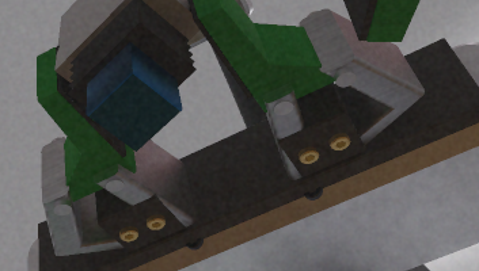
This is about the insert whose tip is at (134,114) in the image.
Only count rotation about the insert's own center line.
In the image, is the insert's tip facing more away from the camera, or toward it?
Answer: Toward
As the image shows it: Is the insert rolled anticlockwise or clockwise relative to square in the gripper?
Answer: Anticlockwise
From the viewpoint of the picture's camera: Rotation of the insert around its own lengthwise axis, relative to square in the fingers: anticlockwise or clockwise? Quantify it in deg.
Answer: 16 degrees anticlockwise
